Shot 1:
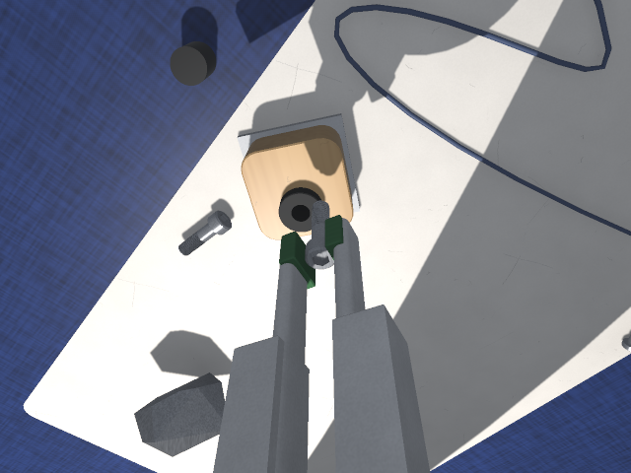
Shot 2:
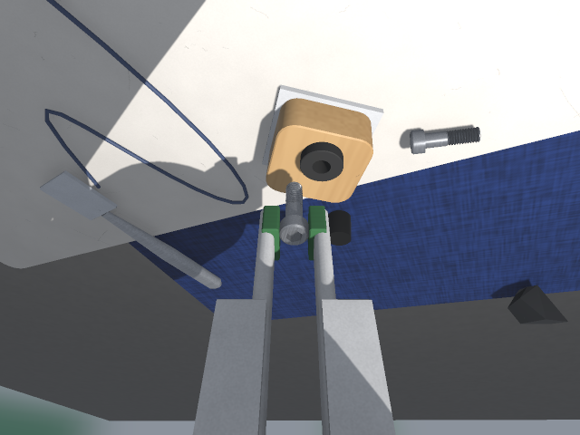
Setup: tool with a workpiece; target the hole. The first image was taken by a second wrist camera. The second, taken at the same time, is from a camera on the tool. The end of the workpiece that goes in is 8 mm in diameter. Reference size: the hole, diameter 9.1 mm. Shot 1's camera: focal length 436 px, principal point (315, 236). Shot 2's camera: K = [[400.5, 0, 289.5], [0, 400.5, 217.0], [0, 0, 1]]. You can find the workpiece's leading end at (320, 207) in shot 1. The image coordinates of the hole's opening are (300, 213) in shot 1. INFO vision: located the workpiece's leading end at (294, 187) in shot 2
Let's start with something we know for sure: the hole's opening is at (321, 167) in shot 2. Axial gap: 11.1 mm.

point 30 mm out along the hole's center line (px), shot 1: (296, 246)
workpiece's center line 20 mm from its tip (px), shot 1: (320, 237)
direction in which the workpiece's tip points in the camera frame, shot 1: [0.01, -0.67, 0.75]
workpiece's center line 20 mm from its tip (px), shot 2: (294, 215)
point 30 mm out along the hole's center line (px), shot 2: (319, 215)
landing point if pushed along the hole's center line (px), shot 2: (295, 171)
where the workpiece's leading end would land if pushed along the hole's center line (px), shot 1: (321, 196)
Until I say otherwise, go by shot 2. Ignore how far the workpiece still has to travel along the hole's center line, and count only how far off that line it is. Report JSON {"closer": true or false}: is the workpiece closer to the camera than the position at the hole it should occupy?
{"closer": false}
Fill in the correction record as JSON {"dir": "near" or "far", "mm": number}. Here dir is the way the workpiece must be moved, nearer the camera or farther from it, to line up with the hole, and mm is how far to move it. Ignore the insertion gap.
{"dir": "near", "mm": 4.0}
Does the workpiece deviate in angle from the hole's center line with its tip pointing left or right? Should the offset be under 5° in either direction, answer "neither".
neither
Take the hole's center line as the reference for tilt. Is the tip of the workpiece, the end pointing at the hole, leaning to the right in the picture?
No
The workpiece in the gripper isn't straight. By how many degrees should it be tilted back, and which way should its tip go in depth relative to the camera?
11°, tip toward the camera
